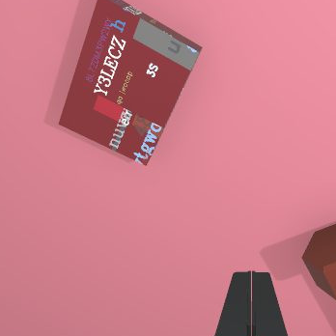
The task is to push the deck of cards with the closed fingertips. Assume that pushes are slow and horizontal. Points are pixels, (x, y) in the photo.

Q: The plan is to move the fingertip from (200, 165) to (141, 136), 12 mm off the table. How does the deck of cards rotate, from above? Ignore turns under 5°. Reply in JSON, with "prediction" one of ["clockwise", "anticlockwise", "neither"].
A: {"prediction": "clockwise"}
